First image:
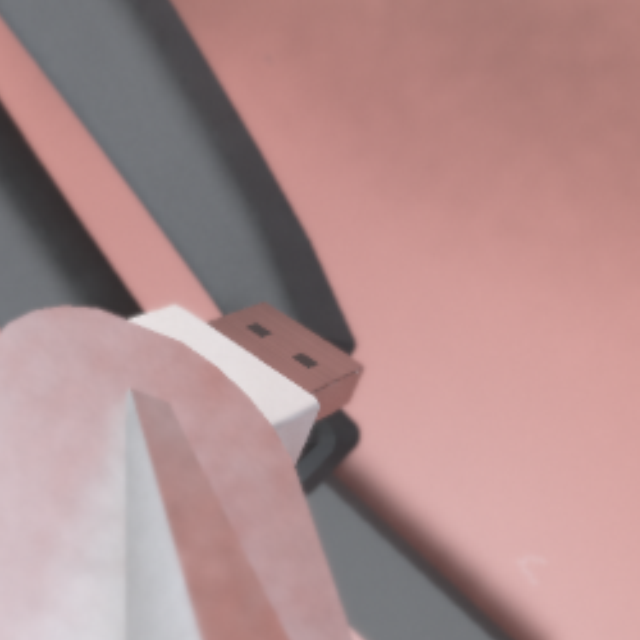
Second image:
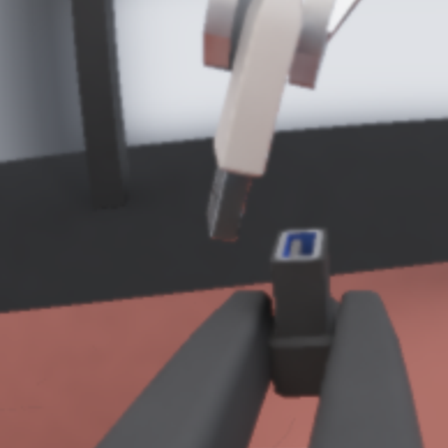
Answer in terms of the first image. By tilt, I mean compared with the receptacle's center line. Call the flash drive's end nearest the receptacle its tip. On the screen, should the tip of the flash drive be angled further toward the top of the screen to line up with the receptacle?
No
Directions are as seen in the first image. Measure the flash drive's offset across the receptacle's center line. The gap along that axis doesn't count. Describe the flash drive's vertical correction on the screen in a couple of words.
Move it down
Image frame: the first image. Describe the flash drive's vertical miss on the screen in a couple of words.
Too far up
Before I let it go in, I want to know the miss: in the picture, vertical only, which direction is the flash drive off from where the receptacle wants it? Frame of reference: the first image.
Up
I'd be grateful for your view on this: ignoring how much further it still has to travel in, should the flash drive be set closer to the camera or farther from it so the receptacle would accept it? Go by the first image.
farther
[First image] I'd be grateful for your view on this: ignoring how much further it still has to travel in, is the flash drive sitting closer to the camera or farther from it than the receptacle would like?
closer
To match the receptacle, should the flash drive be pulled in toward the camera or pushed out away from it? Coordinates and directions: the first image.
Pushed out
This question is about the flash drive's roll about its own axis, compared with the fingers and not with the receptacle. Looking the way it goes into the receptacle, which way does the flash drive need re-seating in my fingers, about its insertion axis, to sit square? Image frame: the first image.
Clockwise
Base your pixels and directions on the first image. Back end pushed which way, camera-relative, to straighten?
Toward the camera.
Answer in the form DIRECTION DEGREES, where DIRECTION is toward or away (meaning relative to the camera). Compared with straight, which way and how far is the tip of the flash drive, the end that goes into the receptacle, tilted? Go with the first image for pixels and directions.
toward 13
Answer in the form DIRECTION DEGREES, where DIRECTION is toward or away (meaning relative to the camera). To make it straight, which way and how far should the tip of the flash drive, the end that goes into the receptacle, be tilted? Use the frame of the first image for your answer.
away 13
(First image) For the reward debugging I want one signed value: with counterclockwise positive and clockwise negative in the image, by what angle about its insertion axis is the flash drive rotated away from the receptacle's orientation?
14°
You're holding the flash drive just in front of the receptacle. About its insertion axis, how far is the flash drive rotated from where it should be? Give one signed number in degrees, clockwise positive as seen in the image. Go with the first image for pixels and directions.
-14°
